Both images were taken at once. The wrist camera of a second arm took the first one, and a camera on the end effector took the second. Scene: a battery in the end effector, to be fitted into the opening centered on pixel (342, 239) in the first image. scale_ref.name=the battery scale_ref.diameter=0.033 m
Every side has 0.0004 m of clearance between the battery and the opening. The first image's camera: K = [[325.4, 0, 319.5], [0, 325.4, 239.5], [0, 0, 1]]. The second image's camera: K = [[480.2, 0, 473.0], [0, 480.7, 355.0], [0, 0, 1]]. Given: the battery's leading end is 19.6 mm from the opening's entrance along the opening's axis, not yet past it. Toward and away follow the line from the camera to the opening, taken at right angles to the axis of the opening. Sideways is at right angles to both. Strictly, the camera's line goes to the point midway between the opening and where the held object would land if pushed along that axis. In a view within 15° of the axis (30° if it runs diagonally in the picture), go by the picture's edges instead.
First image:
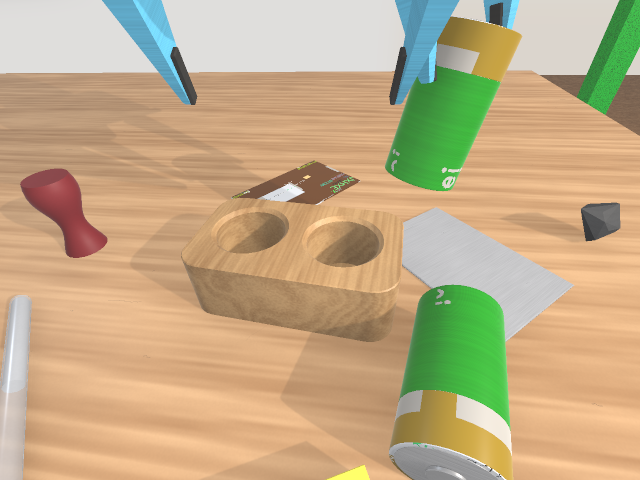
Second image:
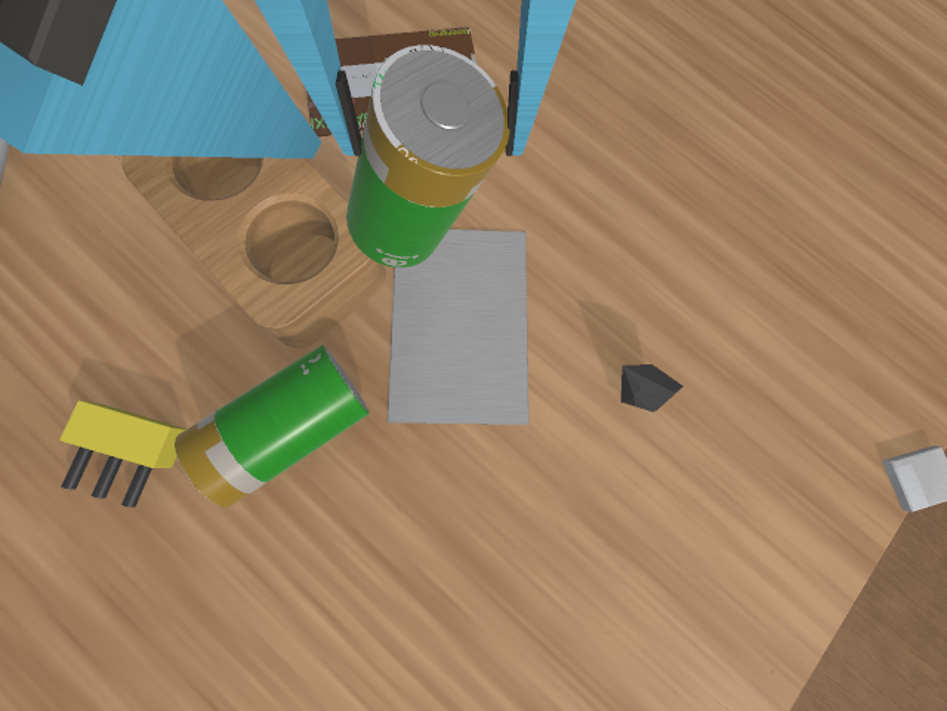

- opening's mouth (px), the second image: (288, 237)
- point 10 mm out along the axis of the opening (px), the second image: (280, 225)
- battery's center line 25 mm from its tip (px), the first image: (439, 122)
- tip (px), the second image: (395, 222)
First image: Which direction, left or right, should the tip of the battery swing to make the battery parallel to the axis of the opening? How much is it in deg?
12.4° right
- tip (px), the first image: (418, 176)
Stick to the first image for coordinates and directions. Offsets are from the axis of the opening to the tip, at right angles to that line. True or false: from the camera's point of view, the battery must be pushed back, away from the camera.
False
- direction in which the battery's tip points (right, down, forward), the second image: [-0.34, 0.18, 0.92]
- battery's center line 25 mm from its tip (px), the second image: (410, 186)
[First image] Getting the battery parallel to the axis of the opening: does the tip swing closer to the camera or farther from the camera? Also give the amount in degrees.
10.5° farther
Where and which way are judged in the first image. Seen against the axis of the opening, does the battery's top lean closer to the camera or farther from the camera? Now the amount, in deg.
10.5° farther
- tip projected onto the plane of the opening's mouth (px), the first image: (412, 211)
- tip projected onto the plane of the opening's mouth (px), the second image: (399, 247)
